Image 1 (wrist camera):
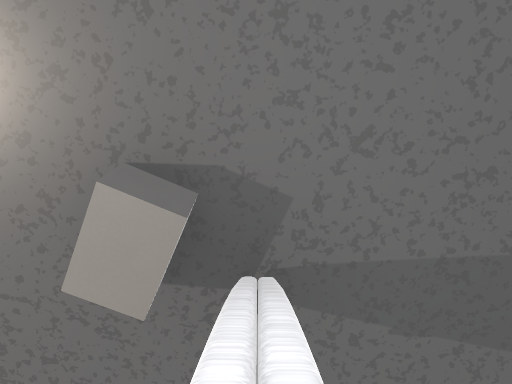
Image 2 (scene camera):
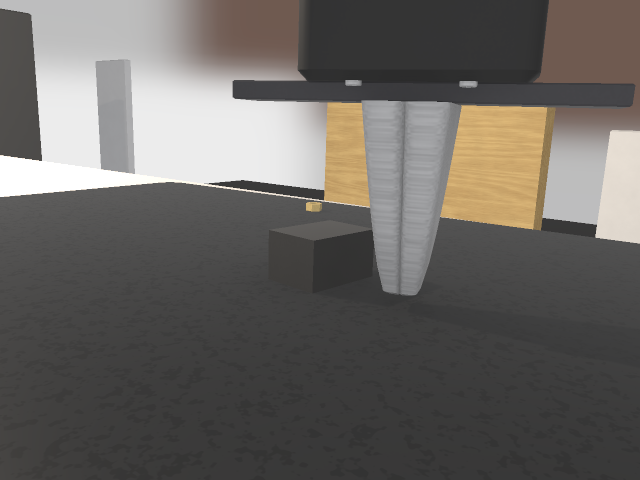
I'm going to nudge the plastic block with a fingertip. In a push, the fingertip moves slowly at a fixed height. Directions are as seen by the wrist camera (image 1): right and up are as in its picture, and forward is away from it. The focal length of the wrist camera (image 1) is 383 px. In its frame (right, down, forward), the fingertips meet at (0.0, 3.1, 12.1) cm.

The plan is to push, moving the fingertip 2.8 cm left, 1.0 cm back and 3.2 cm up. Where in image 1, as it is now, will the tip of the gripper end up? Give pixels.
(161, 190)

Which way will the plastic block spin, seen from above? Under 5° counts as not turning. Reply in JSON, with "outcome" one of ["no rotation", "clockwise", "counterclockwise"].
{"outcome": "counterclockwise"}

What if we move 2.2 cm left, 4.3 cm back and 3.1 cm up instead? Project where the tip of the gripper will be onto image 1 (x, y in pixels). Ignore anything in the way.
(148, 192)
